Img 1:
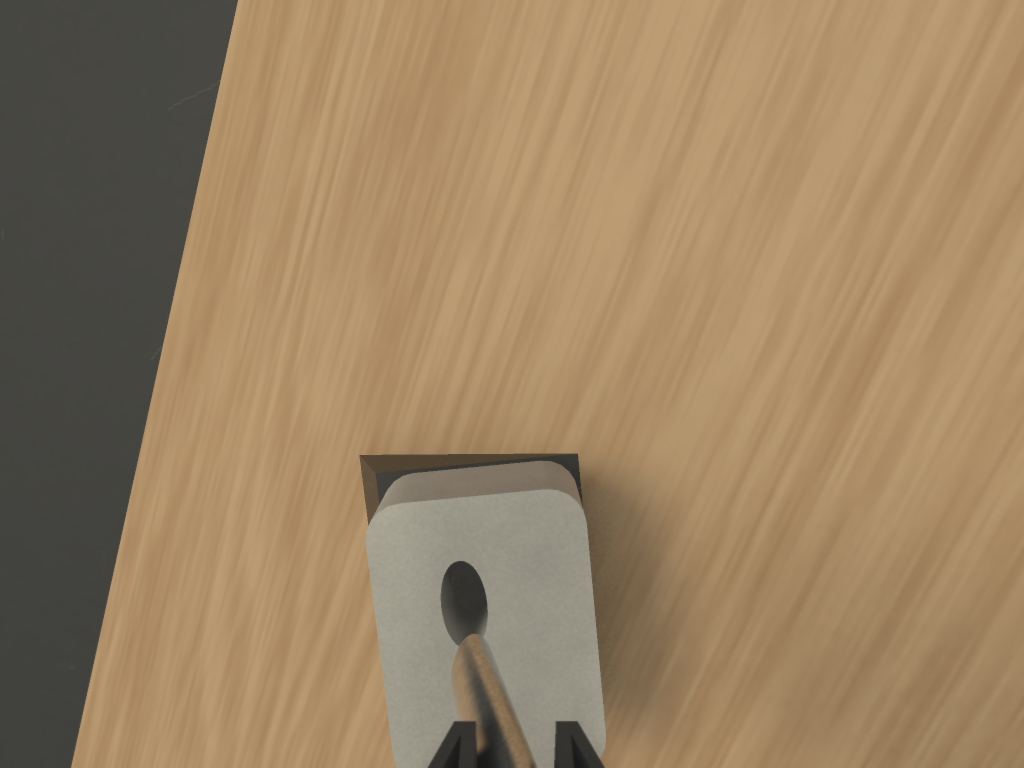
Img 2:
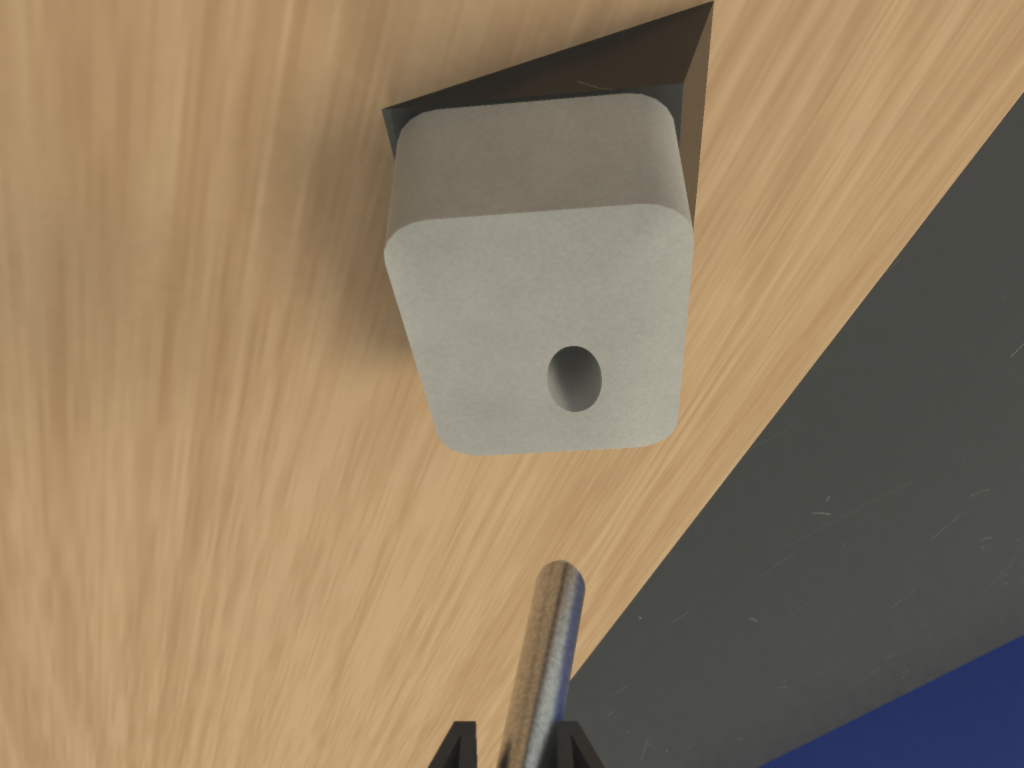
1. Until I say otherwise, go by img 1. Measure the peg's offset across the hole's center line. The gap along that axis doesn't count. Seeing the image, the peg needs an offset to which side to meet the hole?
The left
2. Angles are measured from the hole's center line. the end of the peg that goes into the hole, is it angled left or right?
left
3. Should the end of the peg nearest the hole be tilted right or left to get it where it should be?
right
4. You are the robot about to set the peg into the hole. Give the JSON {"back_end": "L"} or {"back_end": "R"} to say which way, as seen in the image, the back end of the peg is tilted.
{"back_end": "R"}
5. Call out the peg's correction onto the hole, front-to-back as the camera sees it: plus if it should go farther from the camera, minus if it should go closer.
+2.6 mm
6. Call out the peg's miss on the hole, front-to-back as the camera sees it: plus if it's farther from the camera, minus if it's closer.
-2.6 mm
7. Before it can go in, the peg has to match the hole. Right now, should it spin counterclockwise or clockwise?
counterclockwise
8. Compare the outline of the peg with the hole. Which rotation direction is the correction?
Counterclockwise
